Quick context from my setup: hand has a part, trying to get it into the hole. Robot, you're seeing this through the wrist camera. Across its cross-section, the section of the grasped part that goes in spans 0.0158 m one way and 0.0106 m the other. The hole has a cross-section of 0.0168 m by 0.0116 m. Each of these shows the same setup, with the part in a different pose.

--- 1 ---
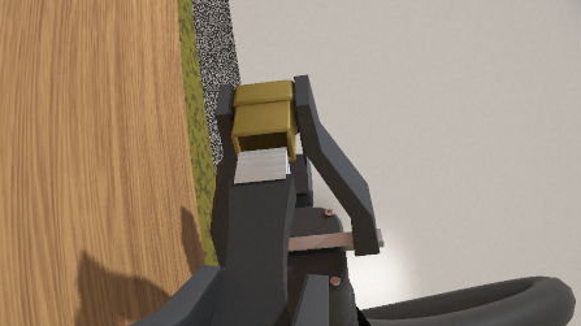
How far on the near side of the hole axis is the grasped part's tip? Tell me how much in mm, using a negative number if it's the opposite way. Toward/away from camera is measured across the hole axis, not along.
2.0
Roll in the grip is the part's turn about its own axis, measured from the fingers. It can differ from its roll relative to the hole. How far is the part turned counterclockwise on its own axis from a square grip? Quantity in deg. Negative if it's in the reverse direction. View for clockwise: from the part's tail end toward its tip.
6
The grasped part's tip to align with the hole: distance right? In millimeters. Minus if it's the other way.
-0.7
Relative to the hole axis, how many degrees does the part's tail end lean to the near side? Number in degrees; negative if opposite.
9
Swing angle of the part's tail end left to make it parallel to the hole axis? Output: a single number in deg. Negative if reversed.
-1
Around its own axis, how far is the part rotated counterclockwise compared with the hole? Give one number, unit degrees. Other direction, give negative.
-1
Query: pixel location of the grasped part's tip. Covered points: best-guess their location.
(265, 162)
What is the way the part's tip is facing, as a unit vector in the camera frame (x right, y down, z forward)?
[-0.08, -0.54, 0.84]
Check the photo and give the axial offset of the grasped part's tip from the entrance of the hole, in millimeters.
9.5

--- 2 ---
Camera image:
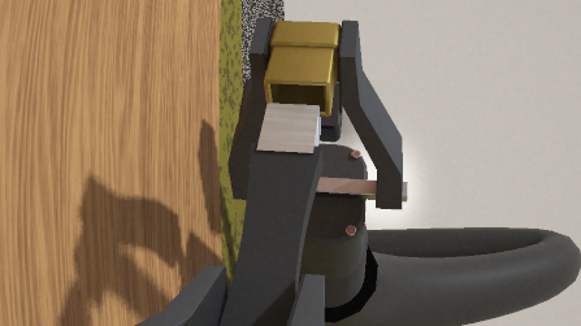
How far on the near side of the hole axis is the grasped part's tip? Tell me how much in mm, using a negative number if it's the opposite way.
0.0
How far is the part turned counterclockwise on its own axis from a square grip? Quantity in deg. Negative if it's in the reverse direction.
0
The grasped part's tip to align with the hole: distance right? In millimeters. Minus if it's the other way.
0.0
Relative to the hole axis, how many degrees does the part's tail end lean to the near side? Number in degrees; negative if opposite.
0
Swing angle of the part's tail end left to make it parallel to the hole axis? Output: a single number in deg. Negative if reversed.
0
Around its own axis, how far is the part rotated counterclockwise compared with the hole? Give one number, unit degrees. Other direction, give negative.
0
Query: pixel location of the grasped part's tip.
(294, 115)
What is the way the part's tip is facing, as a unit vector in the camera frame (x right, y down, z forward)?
[0.07, -0.79, 0.61]
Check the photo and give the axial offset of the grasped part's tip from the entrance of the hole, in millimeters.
6.9

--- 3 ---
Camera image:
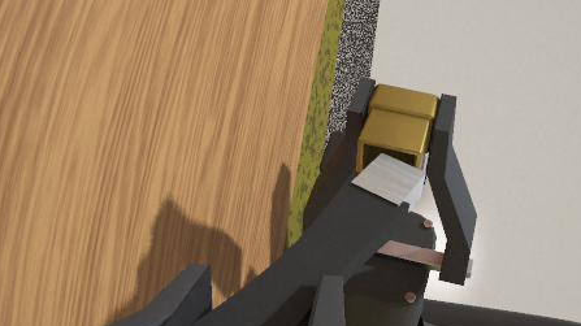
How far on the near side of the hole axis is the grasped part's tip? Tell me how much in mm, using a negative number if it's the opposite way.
1.2
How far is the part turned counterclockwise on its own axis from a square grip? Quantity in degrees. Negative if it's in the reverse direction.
-4
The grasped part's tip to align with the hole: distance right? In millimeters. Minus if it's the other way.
-5.4
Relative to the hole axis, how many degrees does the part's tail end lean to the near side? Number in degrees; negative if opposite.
7
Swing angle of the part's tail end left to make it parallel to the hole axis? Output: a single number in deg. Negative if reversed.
-18
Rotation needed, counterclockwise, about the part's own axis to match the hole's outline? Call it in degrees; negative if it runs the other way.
0
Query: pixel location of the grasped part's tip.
(401, 175)
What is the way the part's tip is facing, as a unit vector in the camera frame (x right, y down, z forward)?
[0.54, -0.48, 0.69]
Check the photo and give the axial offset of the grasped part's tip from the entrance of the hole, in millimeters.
4.1

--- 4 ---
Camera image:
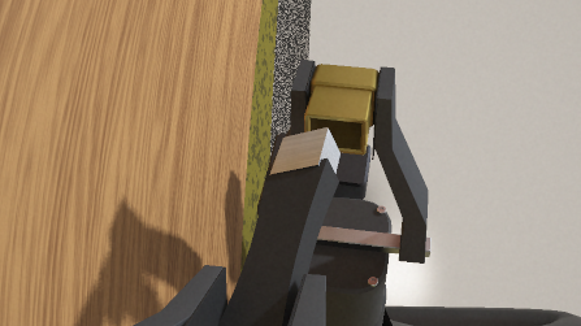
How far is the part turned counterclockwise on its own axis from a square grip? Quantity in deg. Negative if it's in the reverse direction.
22
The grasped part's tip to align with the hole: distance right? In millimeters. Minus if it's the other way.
6.6
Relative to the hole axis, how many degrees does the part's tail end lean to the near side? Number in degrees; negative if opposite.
2
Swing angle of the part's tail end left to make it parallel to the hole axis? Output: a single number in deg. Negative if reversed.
-1
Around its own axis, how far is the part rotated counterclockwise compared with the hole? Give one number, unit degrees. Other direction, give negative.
22
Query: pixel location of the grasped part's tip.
(312, 144)
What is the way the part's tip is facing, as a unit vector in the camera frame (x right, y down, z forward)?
[0.13, -0.65, 0.75]
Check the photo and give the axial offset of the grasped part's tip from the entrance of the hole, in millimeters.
6.5
